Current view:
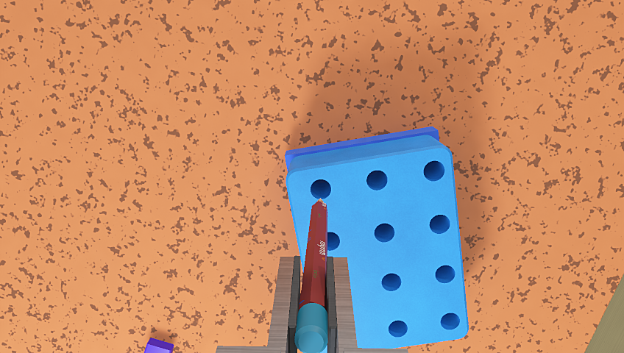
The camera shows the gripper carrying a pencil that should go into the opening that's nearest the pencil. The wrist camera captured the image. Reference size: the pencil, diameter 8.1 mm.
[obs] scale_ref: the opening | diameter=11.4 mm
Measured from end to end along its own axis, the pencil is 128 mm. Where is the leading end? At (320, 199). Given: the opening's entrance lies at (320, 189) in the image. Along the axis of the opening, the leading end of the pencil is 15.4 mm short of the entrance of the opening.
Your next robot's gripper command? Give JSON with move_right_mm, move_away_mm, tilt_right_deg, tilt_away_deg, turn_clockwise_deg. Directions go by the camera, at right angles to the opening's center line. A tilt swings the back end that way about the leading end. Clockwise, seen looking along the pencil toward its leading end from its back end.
{"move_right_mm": 0.3, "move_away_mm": -0.7, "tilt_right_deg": 1, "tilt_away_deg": 2, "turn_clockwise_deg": 0}

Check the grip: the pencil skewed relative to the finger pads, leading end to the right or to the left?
right
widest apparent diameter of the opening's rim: 21 px
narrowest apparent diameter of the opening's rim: 20 px
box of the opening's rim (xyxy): [310, 179, 331, 199]
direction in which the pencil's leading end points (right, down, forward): [0.03, -0.22, 0.97]
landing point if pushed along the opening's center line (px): (320, 190)
